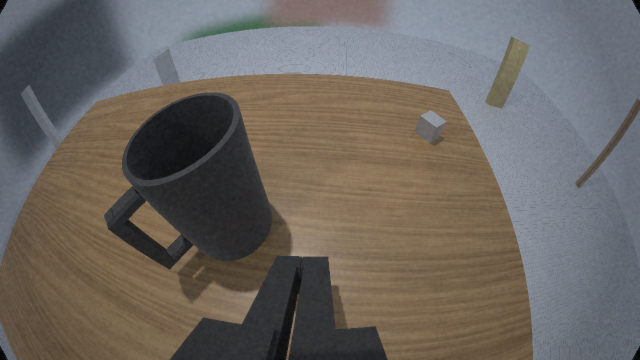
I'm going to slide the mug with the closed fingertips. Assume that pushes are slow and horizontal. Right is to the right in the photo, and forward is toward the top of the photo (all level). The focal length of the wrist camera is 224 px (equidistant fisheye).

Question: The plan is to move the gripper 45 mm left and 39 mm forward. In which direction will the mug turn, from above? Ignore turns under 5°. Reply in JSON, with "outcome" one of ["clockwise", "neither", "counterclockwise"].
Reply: {"outcome": "counterclockwise"}

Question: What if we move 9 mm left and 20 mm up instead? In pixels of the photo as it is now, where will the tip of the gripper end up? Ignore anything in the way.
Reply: (282, 258)

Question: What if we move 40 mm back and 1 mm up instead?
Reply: (300, 338)
